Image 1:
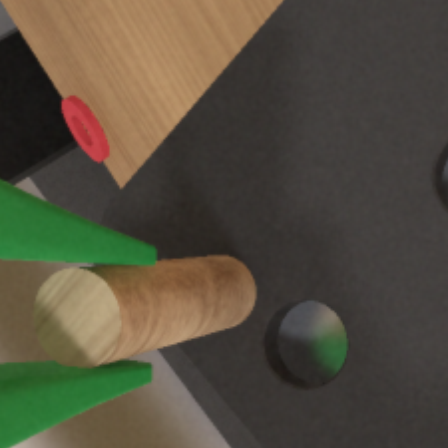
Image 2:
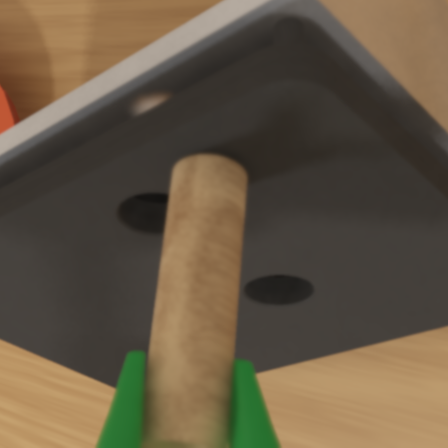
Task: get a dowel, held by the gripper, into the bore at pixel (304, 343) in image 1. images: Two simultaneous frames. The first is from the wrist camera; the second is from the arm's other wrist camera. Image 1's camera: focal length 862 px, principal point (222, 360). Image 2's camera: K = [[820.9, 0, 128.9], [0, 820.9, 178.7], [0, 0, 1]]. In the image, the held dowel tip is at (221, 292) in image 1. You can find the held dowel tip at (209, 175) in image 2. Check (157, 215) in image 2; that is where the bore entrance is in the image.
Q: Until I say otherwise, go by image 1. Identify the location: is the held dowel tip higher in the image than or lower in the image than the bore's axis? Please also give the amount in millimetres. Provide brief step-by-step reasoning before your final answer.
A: Tip at (221, 292), bore at (304, 343)
Gap along the axis ≈ 0.6 mm
Pushed straight in, it lands at (223, 292)
Its miss has a component of 58.0 px up in the image
Scale that way ≈ 5.75 px/mm
Offset = 58.0 / 5.75 = 10.1 mm
Final answer: Higher, 10.1 mm
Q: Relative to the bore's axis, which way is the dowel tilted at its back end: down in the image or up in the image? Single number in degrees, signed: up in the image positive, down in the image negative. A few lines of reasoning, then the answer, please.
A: Tip at (221, 292)
30 mm back along its center line: (142, 306)
If it were straight, that would be at (138, 292)
The difference has a component of 14.8 px down in the image
At about 6.92 px/mm, that's 14.8 / 6.92 = 2.1 mm
Its back end leans asin(2.1 / 30) = 4° that way, so its tip points up in the image
Final answer: -4
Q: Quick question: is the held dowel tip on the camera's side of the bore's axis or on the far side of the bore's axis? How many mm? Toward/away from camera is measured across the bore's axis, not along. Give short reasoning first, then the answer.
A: Image 1: tip at (221, 292), bore at (304, 343)
Image 2: tip at (209, 175), bore at (157, 215)
Let g be the gap along the axis, d the offset away from image 1's camera, and s the offset downward in image 1
s ≈ -10.1 mm
In image 1 it looks 12.6 mm out along the axis: 0.32 g + 0.94 d + 0.1 s = 12.6
In image 2 it looks -7.4 mm out along the axis: 0.85 g - 0.52 d + 0.05 s = -7.4
Solving: g = 0.6 mm, d = 14.3 mm
Final answer: Far side, 14.3 mm
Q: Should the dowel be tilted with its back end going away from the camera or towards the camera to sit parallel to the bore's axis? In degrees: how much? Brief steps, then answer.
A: Tip at (221, 292)
30 mm back along its center line: (142, 306)
If it were straight, that would be at (138, 292)
The difference has a component of 2.6 px towards the camera
At about 6.05 px/mm, that's 2.6 / 6.05 = 0.4 mm
Its back end leans asin(0.4 / 30) = 1° that way, so its tip points away from the camera
Final answer: Away, 1°
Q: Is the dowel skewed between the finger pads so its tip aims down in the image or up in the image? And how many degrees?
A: Up, 4°
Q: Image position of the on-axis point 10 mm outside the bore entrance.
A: (284, 347)
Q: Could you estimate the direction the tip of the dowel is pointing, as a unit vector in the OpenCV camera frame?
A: [0.38, -0.14, 0.91]
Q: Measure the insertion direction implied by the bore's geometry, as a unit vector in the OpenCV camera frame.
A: [0.40, -0.07, 0.91]
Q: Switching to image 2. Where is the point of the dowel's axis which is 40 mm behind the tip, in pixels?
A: (186, 400)
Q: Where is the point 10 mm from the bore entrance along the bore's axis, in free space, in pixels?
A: (154, 261)
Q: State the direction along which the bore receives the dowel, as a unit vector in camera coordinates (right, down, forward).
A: [0.07, -0.83, 0.56]
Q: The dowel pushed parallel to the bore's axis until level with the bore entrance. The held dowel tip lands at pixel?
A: (209, 173)
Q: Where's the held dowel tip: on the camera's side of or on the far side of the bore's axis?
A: Camera's side
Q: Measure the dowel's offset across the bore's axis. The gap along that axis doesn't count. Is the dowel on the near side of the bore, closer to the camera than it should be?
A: Yes
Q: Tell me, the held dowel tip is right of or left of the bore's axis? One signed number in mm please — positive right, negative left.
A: 9.2
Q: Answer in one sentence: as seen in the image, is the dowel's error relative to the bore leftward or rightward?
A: Its error is rightward.
